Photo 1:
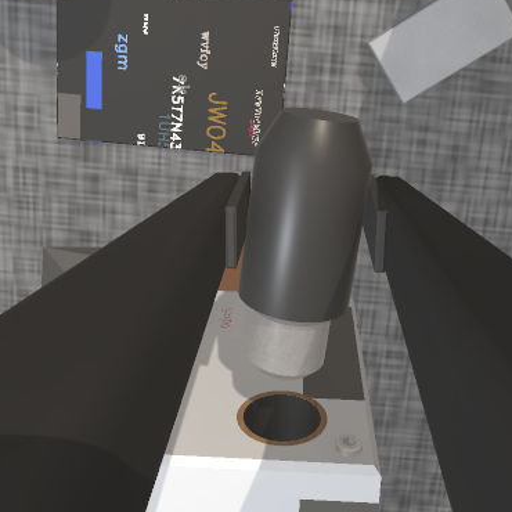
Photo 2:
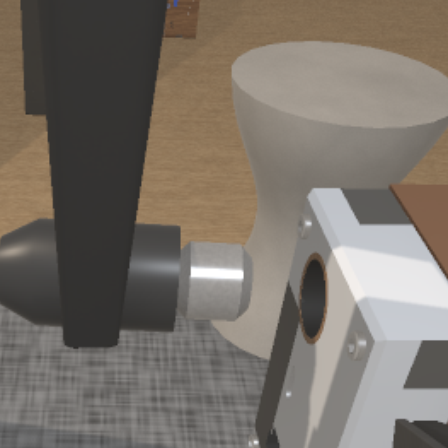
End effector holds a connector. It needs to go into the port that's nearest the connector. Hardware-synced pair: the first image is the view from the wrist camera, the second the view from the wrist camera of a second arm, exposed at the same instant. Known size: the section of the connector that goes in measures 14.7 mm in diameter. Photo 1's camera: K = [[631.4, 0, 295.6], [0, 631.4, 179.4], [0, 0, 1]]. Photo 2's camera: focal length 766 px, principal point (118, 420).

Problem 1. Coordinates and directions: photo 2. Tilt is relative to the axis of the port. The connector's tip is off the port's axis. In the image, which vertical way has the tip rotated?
Down

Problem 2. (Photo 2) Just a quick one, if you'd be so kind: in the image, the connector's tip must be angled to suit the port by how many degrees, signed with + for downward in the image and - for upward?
-3°

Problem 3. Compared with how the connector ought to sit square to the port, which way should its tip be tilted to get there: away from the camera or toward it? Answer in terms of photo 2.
Away from the camera

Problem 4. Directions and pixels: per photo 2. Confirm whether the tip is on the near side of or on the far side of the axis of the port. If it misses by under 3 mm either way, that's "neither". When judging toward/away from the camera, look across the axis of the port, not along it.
neither
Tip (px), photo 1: (283, 364)
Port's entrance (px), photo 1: (282, 416)
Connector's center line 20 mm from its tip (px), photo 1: (298, 265)
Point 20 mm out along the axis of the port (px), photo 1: (285, 324)
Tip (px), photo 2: (248, 283)
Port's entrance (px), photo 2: (312, 299)
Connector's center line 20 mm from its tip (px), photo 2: (144, 278)
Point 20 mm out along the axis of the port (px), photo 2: (212, 298)
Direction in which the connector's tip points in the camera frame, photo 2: [1.00, 0.05, -0.01]
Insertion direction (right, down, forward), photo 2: [1.00, -0.01, 0.07]
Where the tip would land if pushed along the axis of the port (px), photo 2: (316, 284)
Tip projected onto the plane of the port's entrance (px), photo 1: (280, 427)
